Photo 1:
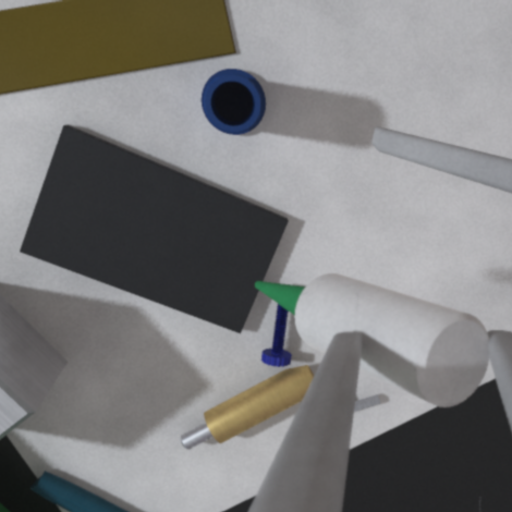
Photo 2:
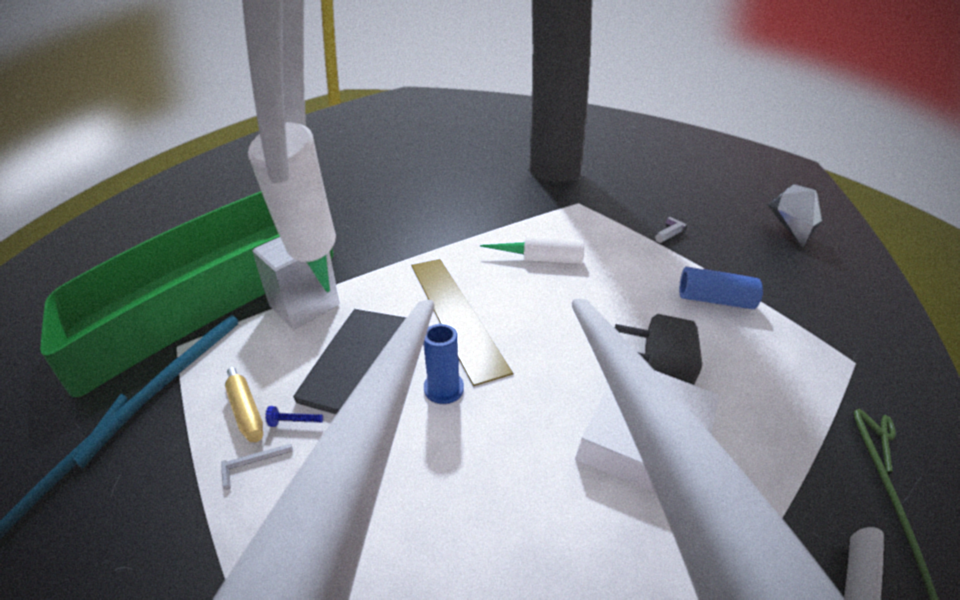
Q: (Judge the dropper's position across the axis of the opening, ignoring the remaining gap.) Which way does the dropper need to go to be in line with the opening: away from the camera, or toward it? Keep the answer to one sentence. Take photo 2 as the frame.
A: It needs to go away from the camera.
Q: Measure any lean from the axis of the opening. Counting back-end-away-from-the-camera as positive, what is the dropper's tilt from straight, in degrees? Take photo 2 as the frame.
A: -26.0 degrees
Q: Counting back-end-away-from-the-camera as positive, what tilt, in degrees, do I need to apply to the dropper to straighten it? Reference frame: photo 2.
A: 26.0 degrees
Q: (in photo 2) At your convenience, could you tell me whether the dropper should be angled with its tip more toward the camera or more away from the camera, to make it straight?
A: Toward
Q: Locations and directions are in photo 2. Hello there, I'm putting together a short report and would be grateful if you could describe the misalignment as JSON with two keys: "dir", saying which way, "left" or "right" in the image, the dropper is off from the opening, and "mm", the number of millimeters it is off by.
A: {"dir": "left", "mm": 40.0}
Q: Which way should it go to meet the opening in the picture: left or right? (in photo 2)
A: Right
